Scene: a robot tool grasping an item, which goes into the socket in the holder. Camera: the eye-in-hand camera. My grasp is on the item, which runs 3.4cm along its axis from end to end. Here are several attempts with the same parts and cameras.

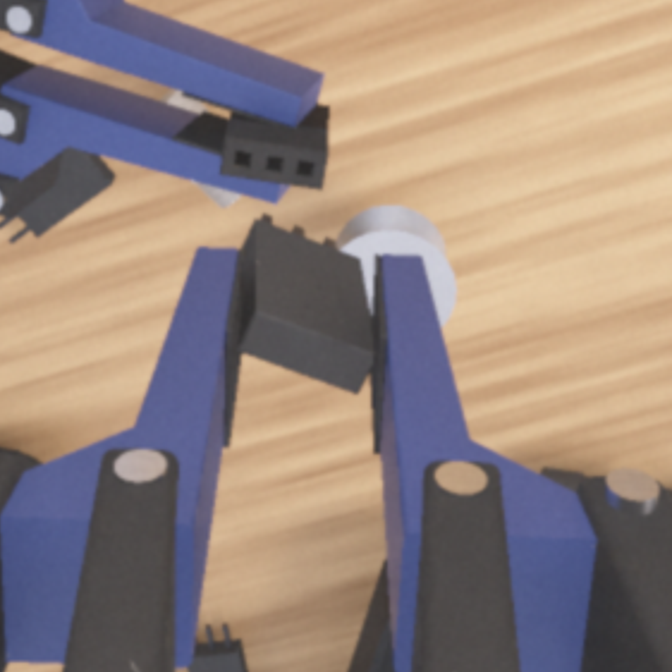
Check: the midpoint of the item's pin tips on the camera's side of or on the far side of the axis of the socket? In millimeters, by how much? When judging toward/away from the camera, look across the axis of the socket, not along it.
Far side, 3 mm
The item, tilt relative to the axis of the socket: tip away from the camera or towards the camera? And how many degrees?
0.0 deg
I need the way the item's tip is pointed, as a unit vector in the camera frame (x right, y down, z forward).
[-0.06, -0.30, 0.95]
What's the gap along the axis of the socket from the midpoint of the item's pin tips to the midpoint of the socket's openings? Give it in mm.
18 mm

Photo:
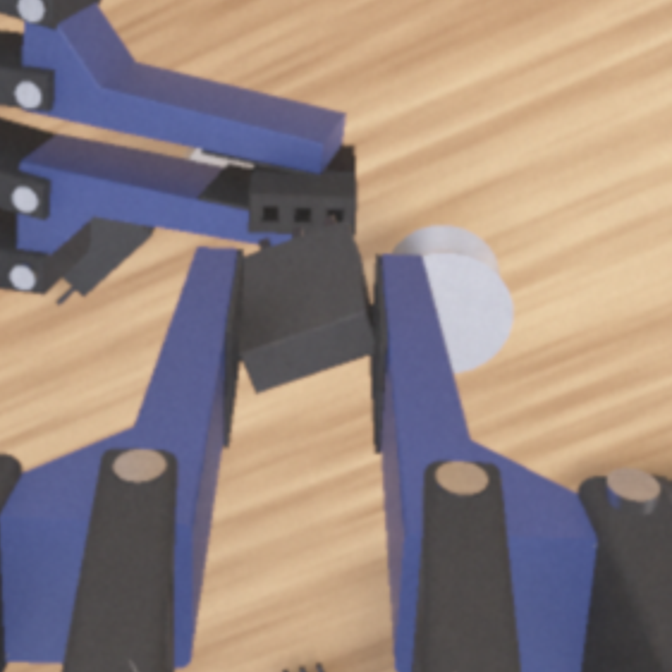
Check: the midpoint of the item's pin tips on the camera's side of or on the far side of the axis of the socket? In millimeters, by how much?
Camera's side, 2 mm
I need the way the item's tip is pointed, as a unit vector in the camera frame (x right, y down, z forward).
[-0.07, -0.30, 0.95]
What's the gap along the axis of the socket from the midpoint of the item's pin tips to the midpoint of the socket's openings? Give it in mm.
10 mm

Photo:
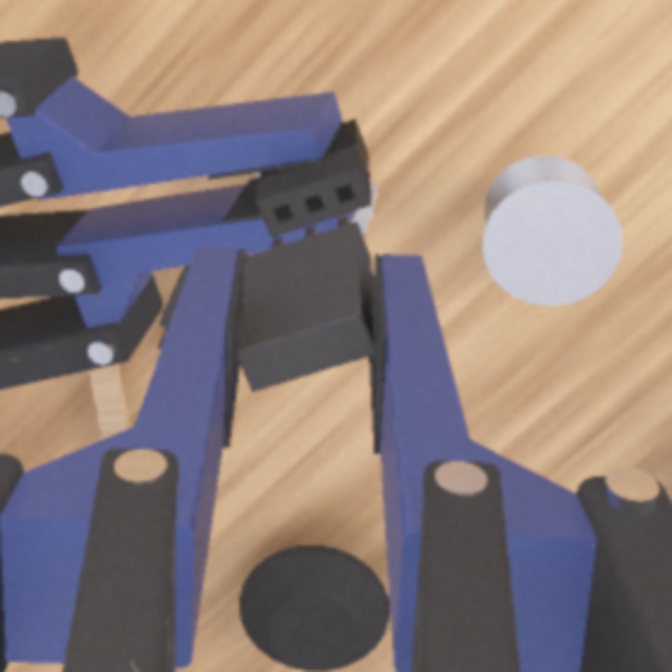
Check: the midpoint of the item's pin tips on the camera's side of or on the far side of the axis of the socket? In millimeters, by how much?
0 mm
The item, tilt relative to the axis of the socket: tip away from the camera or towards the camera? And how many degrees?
0.0 deg
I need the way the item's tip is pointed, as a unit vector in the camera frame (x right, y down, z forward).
[0.01, -0.30, 0.96]
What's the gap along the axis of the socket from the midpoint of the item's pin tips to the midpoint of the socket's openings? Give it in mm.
10 mm

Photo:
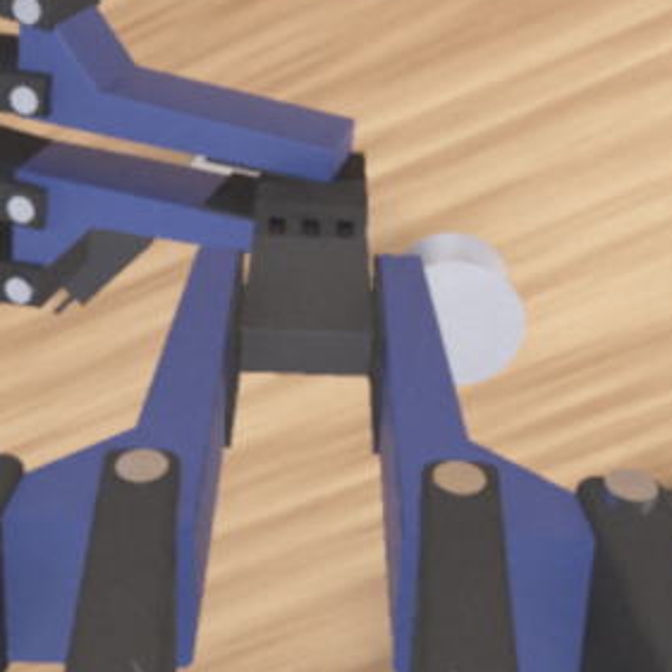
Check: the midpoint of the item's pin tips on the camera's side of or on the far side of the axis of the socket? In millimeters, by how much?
0 mm
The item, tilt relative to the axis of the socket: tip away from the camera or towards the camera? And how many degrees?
0.0 deg
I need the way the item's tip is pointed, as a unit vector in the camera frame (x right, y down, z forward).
[0.01, -0.30, 0.96]
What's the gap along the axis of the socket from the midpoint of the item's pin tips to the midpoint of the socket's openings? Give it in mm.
1 mm

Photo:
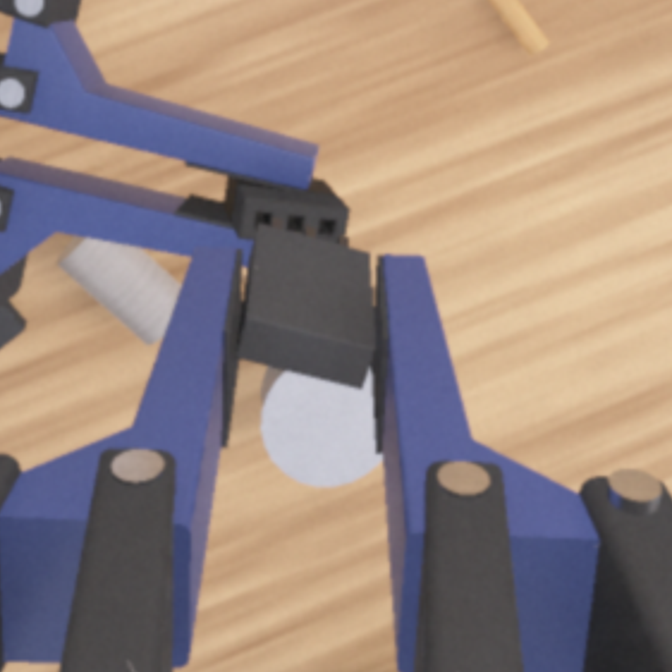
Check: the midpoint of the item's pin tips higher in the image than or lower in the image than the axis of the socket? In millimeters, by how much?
Higher, 1 mm
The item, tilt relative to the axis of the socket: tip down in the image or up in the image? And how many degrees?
Up, 11.0 deg
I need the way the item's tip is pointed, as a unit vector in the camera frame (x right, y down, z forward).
[0.01, -0.30, 0.96]
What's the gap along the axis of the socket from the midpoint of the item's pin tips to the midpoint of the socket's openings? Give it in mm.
10 mm

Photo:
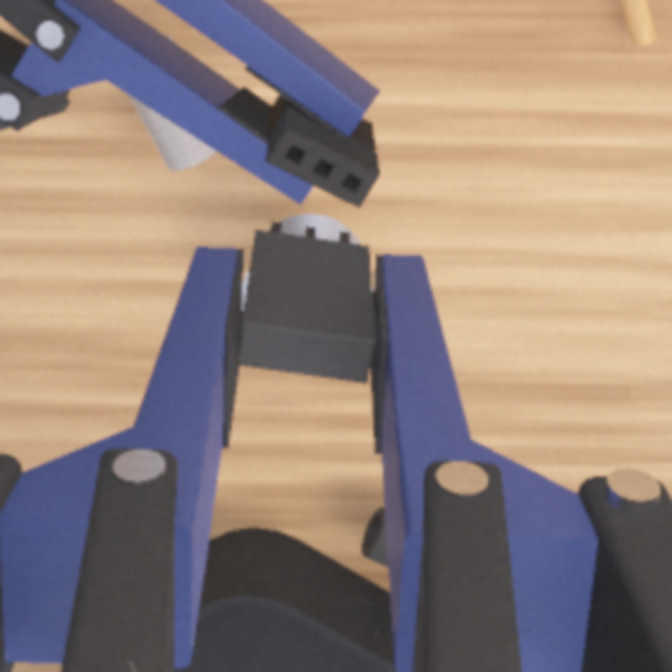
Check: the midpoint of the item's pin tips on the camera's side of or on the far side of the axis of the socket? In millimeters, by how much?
Far side, 4 mm
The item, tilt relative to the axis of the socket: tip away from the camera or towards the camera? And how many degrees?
Away, 1.1 deg
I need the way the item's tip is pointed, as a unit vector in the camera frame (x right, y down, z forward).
[0.01, -0.30, 0.96]
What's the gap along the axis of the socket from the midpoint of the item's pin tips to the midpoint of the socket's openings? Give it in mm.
13 mm
